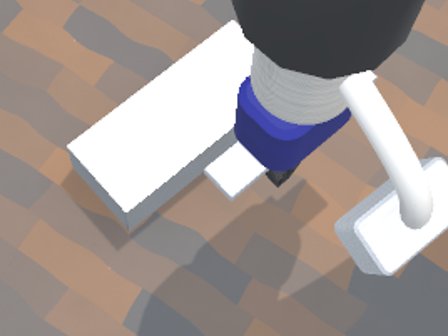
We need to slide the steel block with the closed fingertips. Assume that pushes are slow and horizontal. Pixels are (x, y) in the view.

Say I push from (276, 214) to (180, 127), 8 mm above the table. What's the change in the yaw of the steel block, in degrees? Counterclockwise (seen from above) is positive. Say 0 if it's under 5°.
0
